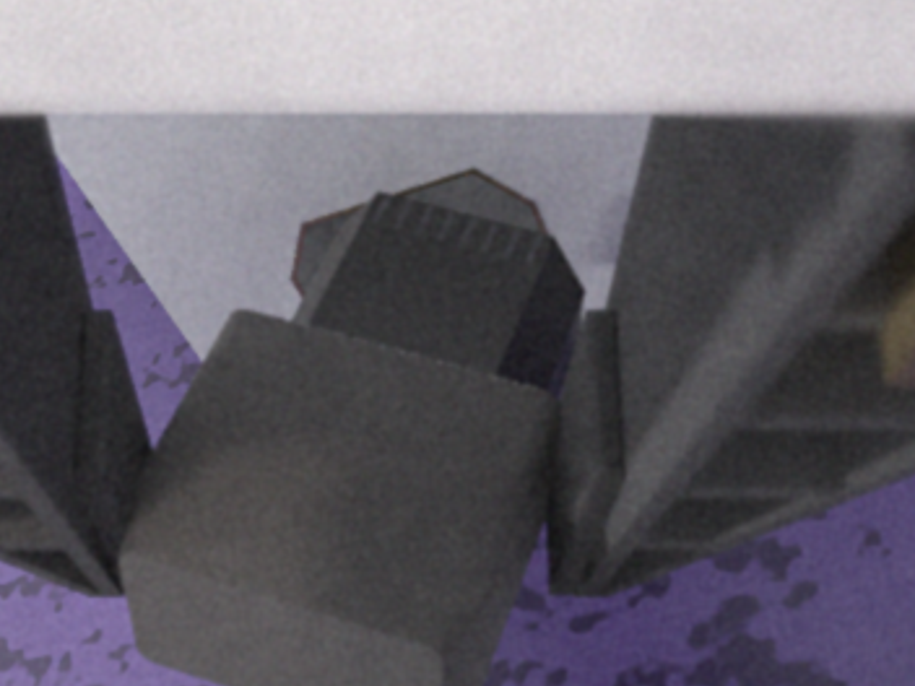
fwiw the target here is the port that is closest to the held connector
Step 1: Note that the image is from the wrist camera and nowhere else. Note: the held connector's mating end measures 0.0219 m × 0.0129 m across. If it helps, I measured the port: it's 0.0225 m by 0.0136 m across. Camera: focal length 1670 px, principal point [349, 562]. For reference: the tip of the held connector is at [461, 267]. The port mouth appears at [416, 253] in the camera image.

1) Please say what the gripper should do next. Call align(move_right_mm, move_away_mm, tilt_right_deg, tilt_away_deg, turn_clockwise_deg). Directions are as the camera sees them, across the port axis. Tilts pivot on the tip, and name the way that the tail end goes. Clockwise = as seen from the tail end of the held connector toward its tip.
align(-4.0, 5.4, 20, 0, -23)

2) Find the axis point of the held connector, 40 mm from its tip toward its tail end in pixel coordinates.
[289, 637]

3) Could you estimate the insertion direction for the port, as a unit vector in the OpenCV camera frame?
[0.00, -0.80, 0.60]

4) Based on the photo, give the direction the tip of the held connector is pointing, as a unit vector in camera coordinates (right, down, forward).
[0.35, -0.77, 0.54]

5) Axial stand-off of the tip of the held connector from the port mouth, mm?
7.9 mm

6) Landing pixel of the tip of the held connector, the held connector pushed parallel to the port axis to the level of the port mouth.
[458, 205]

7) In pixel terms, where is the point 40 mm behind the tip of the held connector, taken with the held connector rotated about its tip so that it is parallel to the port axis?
[483, 657]
